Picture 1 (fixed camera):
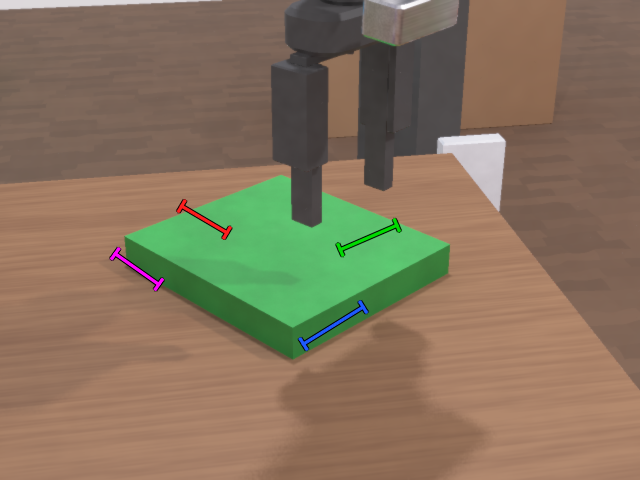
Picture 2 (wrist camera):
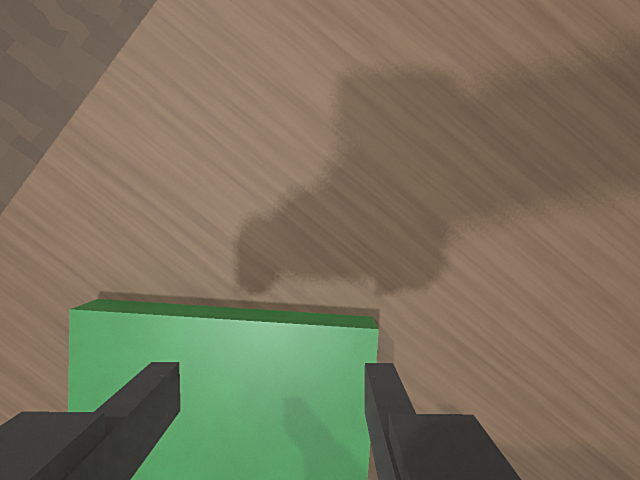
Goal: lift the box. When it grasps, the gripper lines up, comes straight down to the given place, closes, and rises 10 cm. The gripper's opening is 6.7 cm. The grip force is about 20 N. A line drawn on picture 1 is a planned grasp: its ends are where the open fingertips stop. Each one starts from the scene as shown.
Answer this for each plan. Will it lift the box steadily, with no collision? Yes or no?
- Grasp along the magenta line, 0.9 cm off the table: No
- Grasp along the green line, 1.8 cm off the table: No
